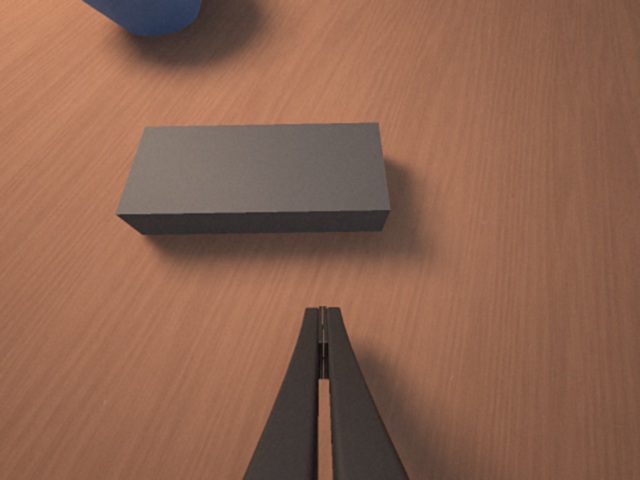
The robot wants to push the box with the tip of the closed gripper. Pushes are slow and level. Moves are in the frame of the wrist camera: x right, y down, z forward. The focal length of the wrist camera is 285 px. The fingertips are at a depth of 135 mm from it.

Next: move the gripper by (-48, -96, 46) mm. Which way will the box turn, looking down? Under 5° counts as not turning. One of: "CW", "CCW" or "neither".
neither

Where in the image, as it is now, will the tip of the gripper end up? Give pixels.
(245, 149)

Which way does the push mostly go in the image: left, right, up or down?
up

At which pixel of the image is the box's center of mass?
(261, 178)

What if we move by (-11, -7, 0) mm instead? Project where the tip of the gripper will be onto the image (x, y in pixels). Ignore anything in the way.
(298, 305)
